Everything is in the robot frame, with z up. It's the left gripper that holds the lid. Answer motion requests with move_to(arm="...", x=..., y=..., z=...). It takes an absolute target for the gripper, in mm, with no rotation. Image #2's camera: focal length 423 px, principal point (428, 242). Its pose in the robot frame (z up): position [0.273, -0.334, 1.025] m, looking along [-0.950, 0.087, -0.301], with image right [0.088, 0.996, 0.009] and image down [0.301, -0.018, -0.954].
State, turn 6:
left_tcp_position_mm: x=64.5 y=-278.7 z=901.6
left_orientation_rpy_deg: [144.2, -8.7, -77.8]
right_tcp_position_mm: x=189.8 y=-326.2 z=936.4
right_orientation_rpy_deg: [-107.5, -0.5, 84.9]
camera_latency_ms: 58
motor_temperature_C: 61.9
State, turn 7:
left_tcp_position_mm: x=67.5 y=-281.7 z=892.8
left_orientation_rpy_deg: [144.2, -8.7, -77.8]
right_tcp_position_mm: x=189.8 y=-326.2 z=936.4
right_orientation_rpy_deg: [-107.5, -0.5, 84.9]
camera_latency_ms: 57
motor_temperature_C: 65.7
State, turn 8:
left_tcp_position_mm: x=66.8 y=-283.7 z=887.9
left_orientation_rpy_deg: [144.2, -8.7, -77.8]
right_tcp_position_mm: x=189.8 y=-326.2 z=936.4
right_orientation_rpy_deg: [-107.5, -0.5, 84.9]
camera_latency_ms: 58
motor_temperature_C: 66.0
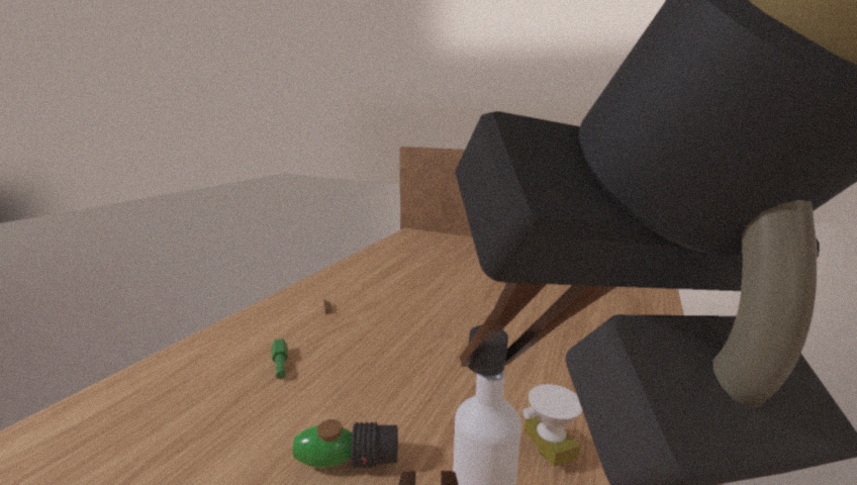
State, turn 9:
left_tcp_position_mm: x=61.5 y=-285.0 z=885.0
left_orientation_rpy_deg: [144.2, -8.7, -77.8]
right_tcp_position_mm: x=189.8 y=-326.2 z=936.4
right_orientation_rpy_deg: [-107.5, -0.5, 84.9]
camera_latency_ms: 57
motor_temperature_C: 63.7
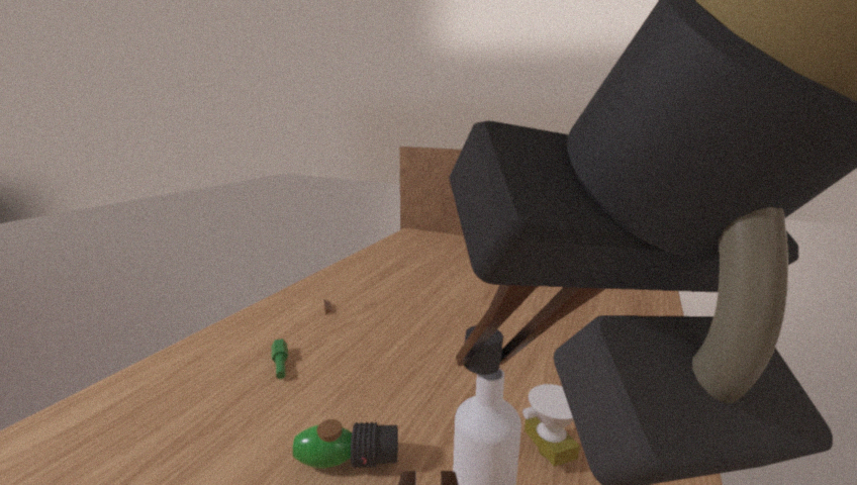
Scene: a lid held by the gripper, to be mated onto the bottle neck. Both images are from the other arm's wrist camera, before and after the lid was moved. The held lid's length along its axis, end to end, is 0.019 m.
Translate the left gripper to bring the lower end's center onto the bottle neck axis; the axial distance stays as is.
move_to(arm="left", x=63.1, y=-279.3, z=885.0)

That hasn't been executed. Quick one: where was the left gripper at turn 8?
x=66.8 y=-283.7 z=887.9
